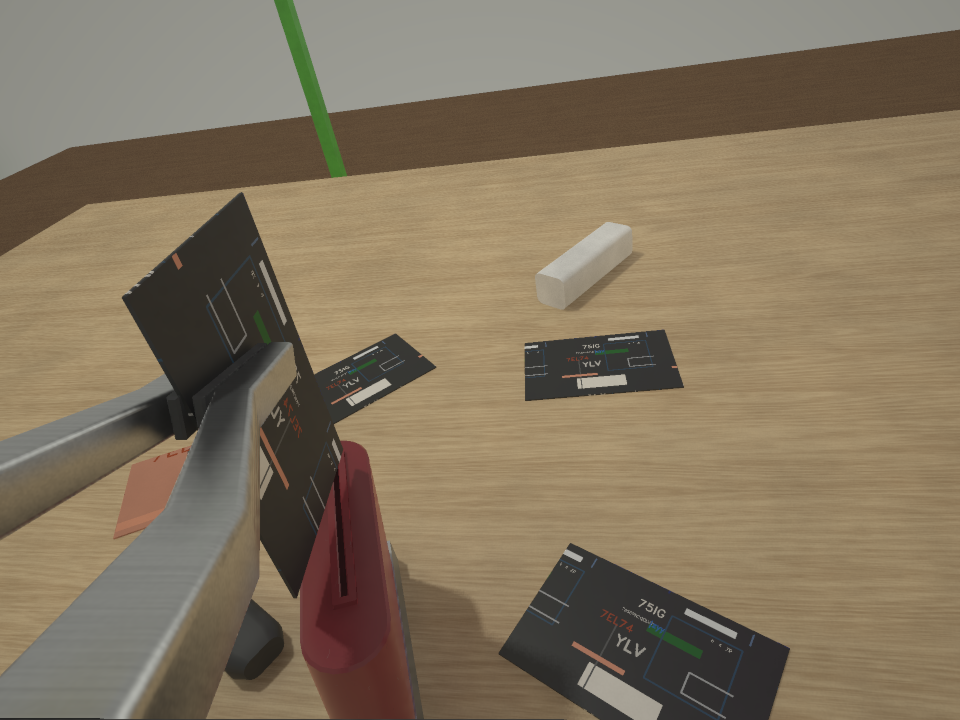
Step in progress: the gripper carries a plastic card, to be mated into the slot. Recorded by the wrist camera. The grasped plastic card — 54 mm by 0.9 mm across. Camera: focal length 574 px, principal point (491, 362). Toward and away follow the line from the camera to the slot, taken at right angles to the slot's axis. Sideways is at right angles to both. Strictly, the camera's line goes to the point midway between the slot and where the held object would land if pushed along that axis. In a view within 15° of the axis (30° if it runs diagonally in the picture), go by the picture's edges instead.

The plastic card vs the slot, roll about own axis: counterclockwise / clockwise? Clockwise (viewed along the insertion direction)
clockwise
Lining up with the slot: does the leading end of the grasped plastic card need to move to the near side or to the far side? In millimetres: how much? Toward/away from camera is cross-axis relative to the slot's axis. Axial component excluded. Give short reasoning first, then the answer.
Leading end at (322, 514), slot at (338, 515)
Gap along the axis ≈ 6.1 mm
Pushed straight in, it lands at (326, 528)
Its miss has a component of 7.4 px to the near side
Scale that way ≈ 2.53 px/mm
Offset = 7.4 / 2.53 = 2.9 mm
Final answer: far side, 2.9 mm
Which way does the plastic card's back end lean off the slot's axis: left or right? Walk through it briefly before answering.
Leading end at (322, 514)
50 mm back along its center line: (258, 375)
If it were straight, that would be at (279, 376)
The difference has a component of 21.0 px left
At about 4.47 px/mm, that's 21.0 / 4.47 = 4.7 mm
Its back end leans asin(4.7 / 50) = 5° that way, so its leading end points right
Final answer: left
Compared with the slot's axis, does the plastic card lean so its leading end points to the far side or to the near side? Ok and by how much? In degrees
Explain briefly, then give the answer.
If it were straight, the plastic card would be seen about 43° from end-on
It's seen about 47° from end-on
Its back end leans 47 - 43 = 4° to the far side, so its leading end points to the near side
Final answer: near side, 4 degrees
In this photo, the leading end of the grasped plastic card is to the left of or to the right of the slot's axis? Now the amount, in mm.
left, 4.3 mm
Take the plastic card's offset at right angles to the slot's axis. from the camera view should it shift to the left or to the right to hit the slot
to the right
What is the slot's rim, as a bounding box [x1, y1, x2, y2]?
[331, 454, 347, 593]
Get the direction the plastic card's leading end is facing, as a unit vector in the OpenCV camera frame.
[0.14, 0.82, 0.56]
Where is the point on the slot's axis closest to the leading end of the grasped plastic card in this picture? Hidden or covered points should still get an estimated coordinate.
(334, 502)
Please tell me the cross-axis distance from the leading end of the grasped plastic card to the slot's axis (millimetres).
5.2 mm
